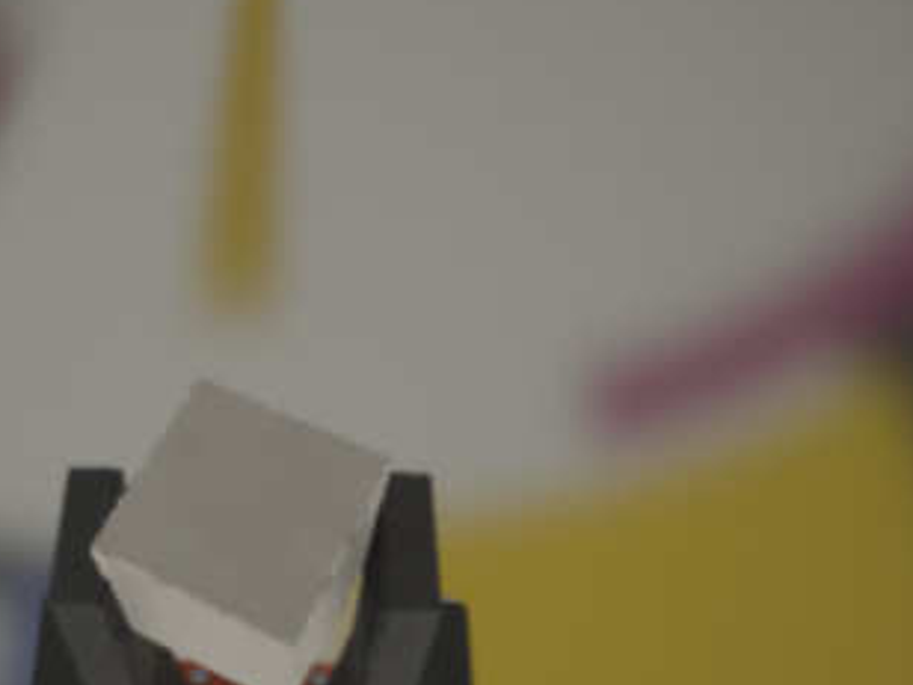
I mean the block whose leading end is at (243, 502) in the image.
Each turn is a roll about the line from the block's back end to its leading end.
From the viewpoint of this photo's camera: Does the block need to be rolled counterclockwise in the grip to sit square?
Yes

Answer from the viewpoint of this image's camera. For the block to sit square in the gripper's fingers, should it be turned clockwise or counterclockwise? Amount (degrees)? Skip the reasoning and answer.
Counterclockwise, 26°

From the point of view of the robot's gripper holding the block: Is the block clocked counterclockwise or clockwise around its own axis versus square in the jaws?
Counterclockwise

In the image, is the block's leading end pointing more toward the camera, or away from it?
Toward
